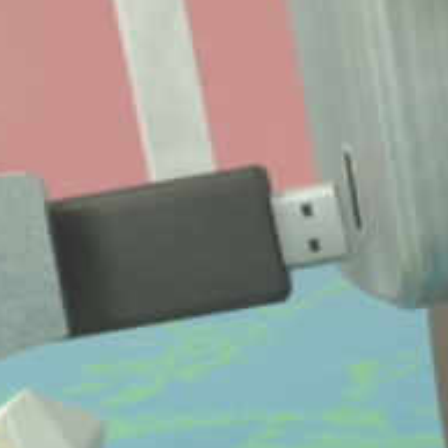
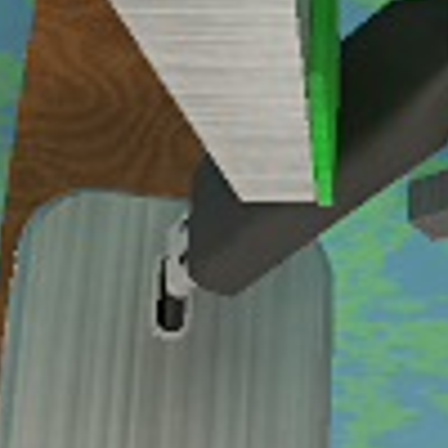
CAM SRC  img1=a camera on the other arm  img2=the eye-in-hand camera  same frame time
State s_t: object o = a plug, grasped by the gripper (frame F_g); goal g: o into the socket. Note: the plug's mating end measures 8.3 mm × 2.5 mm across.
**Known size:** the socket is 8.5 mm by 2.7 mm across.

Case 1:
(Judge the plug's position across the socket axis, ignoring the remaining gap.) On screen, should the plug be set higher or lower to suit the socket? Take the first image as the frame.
higher

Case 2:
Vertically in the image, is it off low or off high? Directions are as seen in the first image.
Low

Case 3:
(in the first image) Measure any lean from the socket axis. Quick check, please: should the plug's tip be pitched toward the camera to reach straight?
No

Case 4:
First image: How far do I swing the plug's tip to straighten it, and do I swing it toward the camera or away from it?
21°, away from the camera

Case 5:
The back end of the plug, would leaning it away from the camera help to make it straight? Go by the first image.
No
